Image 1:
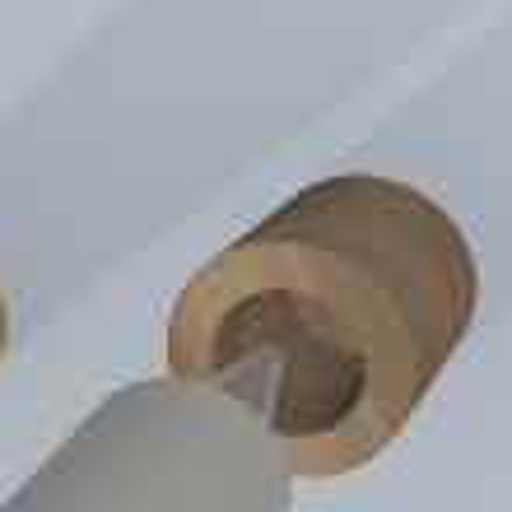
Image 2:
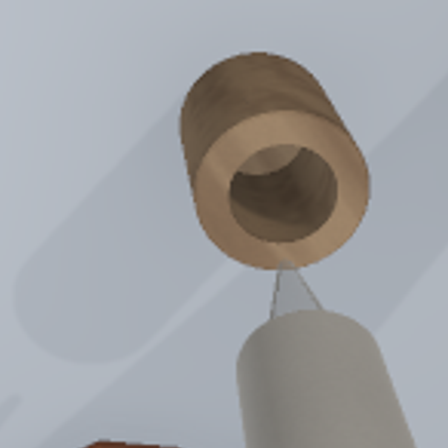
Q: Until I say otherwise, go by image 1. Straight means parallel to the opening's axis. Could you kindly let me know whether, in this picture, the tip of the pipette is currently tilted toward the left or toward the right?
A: The tip is tilted toward the left.
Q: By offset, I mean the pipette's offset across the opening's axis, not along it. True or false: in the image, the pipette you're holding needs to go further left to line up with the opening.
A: True
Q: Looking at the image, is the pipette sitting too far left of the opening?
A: No
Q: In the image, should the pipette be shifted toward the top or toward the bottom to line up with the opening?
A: Toward the bottom
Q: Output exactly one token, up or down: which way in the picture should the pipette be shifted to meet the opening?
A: down
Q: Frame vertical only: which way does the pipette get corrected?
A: Toward the bottom
